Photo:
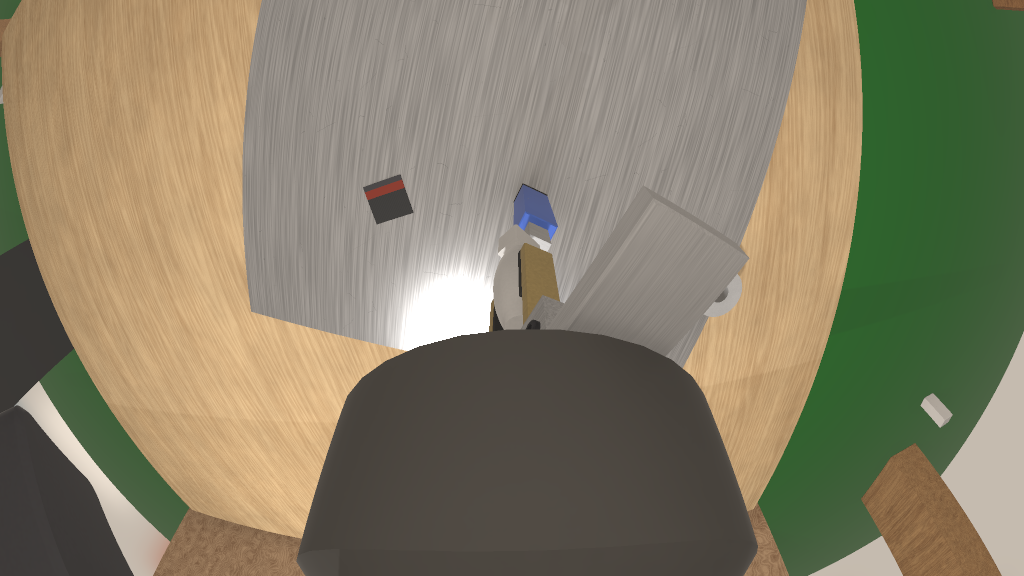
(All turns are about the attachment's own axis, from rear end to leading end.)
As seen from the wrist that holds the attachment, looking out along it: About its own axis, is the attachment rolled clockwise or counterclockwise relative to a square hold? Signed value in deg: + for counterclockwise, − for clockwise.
-20
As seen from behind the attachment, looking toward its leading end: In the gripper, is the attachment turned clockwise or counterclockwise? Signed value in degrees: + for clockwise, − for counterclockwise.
20
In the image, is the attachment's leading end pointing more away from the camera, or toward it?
away
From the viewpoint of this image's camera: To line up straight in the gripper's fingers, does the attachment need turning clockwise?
no
